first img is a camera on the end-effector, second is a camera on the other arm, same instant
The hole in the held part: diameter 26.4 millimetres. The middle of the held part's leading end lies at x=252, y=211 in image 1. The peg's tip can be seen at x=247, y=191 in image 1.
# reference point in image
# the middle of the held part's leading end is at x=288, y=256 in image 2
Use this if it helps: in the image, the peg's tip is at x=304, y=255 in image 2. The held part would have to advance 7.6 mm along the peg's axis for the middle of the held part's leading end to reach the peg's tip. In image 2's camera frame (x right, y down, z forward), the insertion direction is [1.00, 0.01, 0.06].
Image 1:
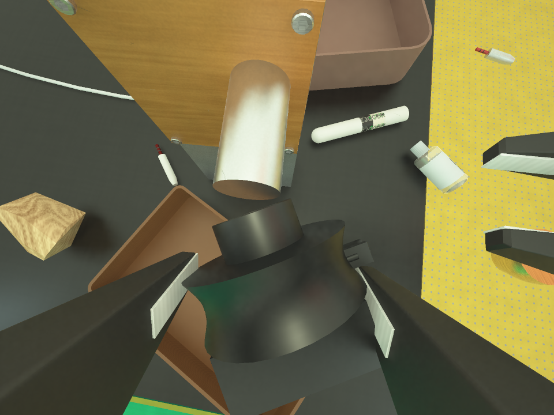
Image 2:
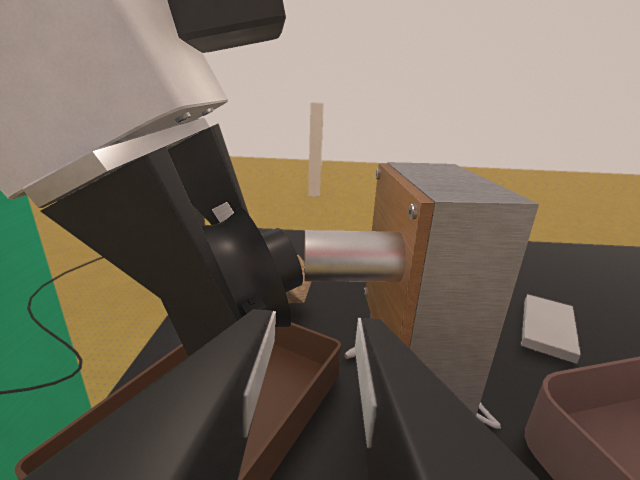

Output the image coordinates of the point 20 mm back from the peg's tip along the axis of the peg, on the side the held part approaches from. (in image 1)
x=240, y=246
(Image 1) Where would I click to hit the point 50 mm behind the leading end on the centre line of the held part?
x=299, y=343
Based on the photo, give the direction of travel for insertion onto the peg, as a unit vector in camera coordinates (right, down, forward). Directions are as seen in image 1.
[0.09, -0.97, 0.22]
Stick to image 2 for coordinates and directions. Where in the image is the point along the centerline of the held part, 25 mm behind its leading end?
x=237, y=278
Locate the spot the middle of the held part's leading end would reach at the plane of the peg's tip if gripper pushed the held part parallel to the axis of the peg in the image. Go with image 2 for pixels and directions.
x=304, y=256
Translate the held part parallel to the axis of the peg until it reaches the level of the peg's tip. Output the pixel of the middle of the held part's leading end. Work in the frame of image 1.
x=254, y=191
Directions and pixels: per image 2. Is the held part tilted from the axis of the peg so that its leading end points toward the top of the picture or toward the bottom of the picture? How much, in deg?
up, 23°
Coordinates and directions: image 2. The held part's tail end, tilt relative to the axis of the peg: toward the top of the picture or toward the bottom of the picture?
down
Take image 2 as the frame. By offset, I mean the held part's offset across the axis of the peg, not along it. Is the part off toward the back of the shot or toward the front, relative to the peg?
Toward the front
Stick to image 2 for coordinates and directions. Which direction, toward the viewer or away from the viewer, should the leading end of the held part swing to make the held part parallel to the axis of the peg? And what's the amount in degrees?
toward, 18°
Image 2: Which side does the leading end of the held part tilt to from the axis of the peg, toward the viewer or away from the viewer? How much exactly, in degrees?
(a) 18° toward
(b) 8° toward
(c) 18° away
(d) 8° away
c
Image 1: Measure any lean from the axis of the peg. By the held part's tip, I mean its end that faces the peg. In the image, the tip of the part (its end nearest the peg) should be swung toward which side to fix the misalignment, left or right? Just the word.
right
